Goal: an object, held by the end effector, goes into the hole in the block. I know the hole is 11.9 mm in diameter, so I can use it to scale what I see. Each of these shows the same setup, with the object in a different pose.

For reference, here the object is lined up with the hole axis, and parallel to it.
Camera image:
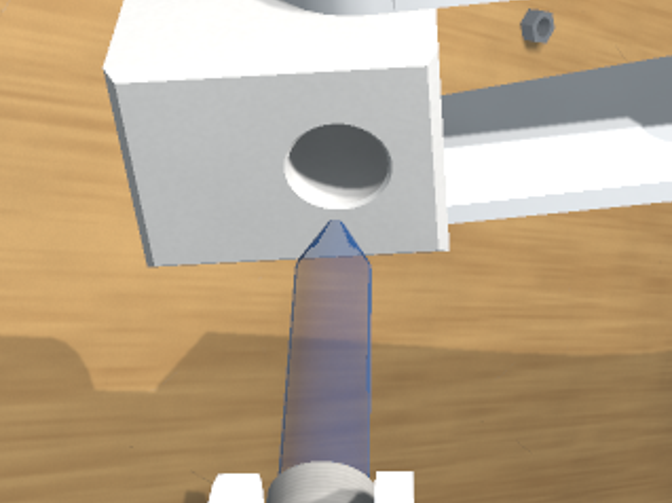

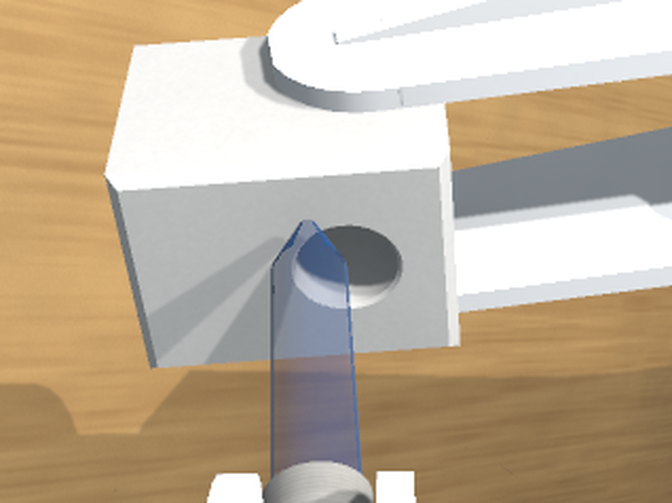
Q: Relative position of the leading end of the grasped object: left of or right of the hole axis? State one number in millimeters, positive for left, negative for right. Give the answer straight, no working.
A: 4.5

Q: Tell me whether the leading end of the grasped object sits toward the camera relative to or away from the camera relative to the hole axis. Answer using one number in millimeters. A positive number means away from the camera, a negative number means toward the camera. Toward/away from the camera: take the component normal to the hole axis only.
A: -7.1

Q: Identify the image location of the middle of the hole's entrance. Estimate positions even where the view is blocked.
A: [347, 268]

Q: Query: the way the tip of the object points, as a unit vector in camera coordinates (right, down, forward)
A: [-0.08, -0.55, 0.83]

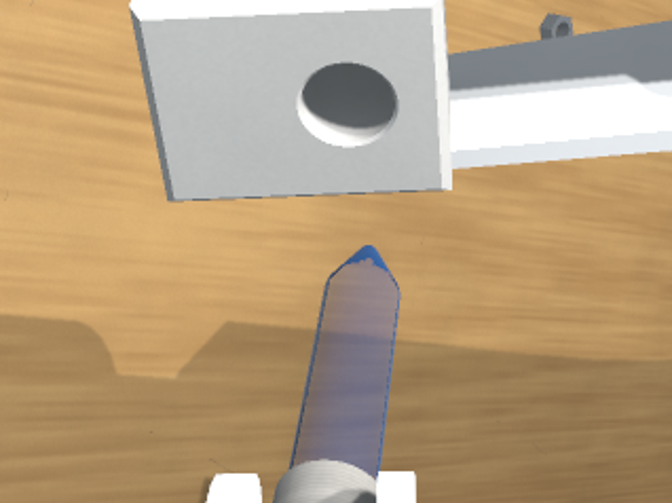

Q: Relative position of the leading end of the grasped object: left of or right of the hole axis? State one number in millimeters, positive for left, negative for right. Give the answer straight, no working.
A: -3.7

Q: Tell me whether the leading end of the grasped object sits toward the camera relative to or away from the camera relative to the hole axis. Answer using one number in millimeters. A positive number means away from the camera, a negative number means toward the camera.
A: 3.9

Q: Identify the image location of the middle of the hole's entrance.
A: [347, 105]

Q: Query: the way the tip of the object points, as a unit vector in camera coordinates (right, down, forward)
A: [0.07, -0.47, 0.88]

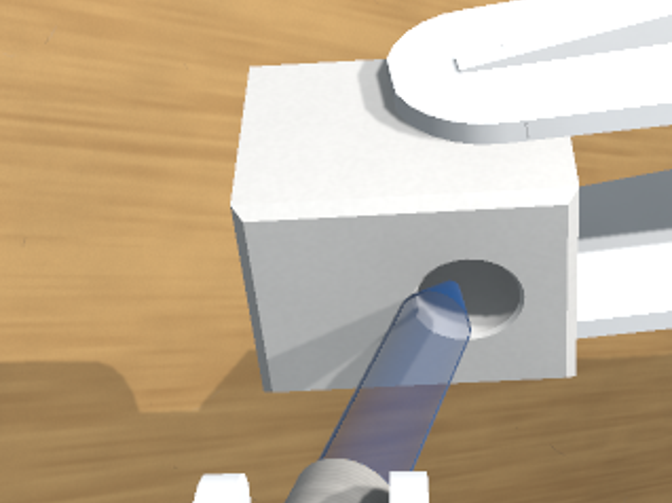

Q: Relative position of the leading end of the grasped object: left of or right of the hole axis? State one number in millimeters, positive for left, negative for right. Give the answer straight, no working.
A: 1.9

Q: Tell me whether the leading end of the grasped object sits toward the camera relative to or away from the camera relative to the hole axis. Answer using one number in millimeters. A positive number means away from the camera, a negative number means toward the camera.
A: -2.6

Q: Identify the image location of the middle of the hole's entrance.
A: [468, 300]

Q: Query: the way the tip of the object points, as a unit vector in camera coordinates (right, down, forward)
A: [0.28, -0.37, 0.88]

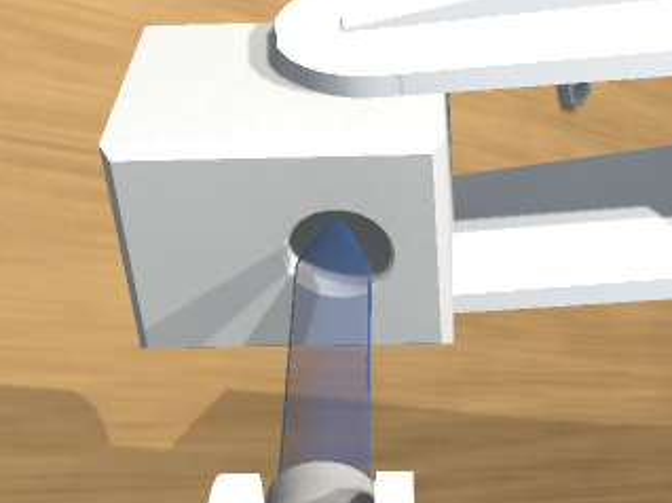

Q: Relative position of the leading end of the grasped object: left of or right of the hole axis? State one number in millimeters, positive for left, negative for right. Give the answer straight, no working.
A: 0.7

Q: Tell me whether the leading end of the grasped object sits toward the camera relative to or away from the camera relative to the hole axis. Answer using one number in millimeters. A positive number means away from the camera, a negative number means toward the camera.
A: -4.7

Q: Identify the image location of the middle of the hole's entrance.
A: [338, 254]

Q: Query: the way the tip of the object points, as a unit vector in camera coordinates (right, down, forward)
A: [-0.01, -0.55, 0.83]
